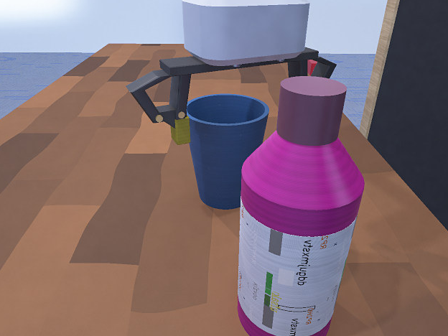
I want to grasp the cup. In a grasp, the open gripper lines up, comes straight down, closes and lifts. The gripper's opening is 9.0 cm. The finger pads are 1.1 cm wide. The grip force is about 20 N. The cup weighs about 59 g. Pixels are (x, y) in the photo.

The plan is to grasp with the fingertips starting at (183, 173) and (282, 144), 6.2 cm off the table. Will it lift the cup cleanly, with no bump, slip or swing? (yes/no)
no
